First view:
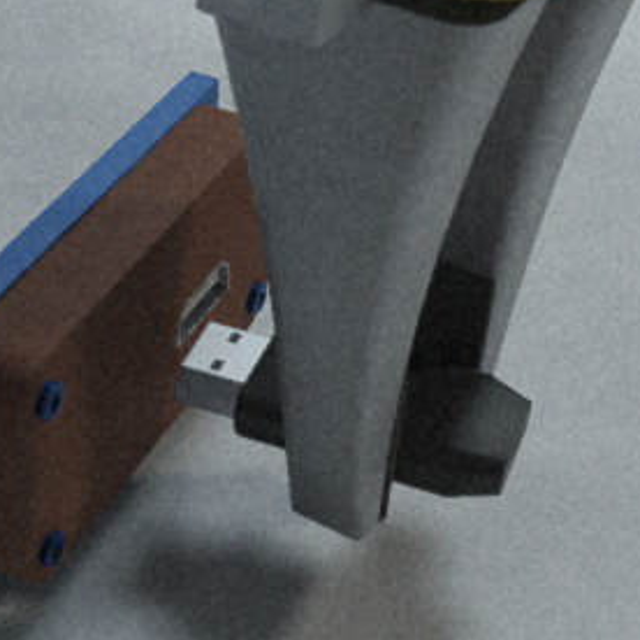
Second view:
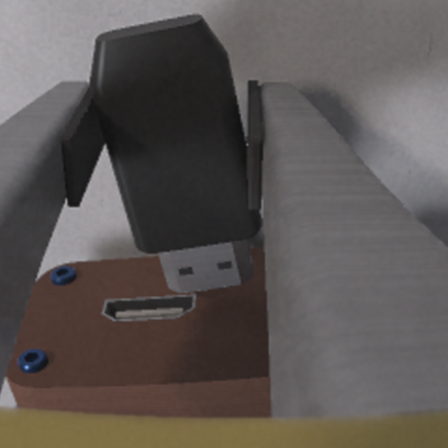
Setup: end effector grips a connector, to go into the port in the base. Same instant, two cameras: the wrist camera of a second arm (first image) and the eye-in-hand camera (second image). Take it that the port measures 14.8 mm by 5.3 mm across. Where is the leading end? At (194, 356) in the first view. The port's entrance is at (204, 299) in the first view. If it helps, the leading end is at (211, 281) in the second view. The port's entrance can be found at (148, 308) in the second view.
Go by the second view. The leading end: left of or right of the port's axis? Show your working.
Leading end at (211, 281), port at (148, 308)
Gap along the axis ≈ 4.0 mm
Pushed straight in, it lands at (214, 301)
Its miss has a component of 66.6 px right
Scale that way ≈ 6.09 px/mm
Offset = 66.6 / 6.09 = 10.9 mm
Final answer: right

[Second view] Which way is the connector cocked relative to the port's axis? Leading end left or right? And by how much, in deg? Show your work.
Leading end at (211, 281)
30 mm back along its center line: (168, 111)
If it were straight, that would be at (184, 109)
The difference has a component of 16.4 px left
At about 7.03 px/mm, that's 16.4 / 7.03 = 2.3 mm
Its tail end leans asin(2.3 / 30) = 4° that way, so its leading end points right
Final answer: right, 4°
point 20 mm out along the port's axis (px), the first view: (341, 344)
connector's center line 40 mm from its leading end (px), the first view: (496, 442)
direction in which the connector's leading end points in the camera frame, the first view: [-0.92, -0.27, 0.28]
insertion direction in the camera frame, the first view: [-0.89, -0.31, 0.34]
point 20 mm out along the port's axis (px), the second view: (125, 203)
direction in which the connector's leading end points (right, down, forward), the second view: [0.19, 0.91, 0.37]
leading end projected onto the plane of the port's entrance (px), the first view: (166, 346)

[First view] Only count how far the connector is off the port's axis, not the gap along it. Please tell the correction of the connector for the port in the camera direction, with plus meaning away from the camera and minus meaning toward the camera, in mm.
+8.1 mm

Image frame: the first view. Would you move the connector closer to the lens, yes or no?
No
